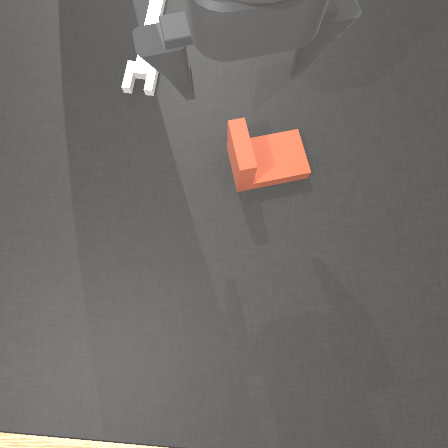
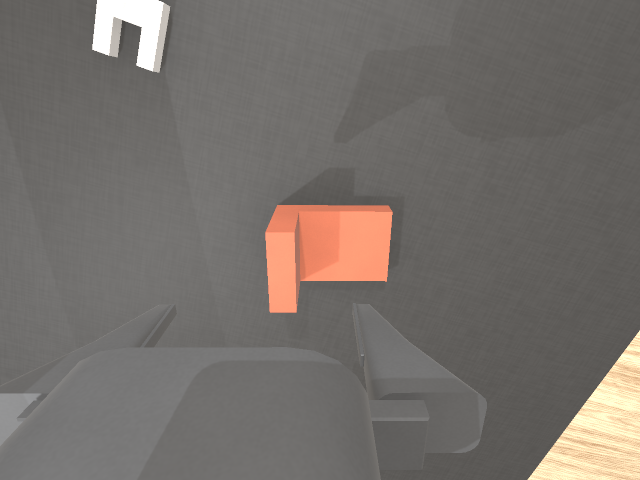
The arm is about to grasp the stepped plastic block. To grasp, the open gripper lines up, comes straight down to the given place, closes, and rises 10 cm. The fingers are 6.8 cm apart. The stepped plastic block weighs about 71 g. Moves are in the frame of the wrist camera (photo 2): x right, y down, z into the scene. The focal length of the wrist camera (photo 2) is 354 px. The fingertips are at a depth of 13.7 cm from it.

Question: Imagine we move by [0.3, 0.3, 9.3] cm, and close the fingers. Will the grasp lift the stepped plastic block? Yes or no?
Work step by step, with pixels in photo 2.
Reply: Open fingertips: [238, 285] and [343, 284]
Their height above the table: 2.2 cm
Way in: clear.
The fingers overlap it by 3.0 cm from their tips.
Width at the pads: 1.4 cm
Once gripped, the pads press on it head-on.
Weight: about 71 g
Center of mass: [316, 248], 3.0 cm horizontally from the middle of where it's gripped
The pads can hold that.
Answer: Yes

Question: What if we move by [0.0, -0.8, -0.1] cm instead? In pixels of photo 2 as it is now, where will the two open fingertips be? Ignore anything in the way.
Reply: [175, 288] and [352, 287]

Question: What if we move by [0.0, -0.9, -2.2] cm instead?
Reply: [148, 293] and [358, 292]

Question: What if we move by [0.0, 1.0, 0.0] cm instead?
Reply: [176, 334] and [352, 333]

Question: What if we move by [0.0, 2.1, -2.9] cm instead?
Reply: [138, 397] and [361, 396]

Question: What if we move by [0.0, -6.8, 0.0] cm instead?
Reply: [176, 133] and [352, 131]

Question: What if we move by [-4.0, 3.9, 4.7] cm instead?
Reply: [135, 365] and [266, 365]

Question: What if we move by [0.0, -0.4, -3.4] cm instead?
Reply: [129, 319] and [363, 318]

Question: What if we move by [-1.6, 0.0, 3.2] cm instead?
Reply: [169, 295] and [312, 295]
